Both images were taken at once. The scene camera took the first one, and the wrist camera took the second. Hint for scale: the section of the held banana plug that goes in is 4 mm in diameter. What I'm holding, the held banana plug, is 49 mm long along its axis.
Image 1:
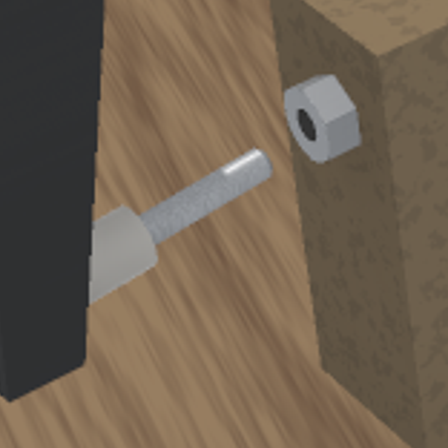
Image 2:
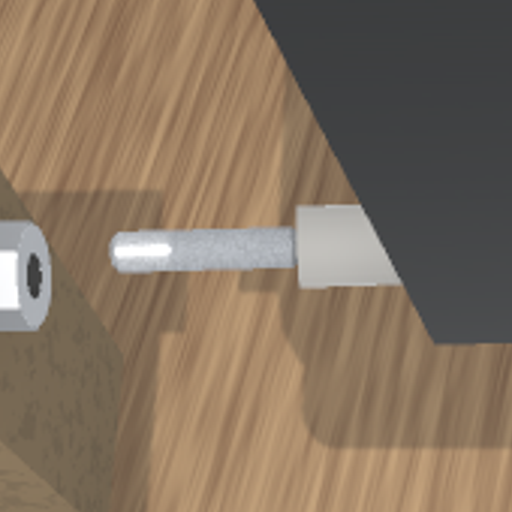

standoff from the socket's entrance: 7.4 mm
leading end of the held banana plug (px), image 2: [113, 252]
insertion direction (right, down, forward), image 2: [-1.00, 0.02, 0.02]
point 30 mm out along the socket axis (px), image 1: [86, 231]
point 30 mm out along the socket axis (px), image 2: [344, 270]

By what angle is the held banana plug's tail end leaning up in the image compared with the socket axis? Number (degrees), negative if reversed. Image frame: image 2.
1
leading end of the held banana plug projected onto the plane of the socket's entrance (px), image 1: [318, 135]
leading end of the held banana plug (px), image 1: [265, 160]

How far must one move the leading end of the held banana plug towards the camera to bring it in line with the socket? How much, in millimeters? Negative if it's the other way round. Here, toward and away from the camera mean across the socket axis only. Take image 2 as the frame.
1.3

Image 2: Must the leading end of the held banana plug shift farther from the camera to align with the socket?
no
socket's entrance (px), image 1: [306, 125]
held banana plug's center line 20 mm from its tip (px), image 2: [318, 246]

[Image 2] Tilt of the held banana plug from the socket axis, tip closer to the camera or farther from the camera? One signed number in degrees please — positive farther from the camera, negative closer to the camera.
-4

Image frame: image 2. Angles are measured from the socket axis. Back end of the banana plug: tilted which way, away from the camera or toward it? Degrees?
Away from the camera, 4°
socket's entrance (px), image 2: [34, 276]
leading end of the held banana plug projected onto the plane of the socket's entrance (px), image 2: [37, 253]
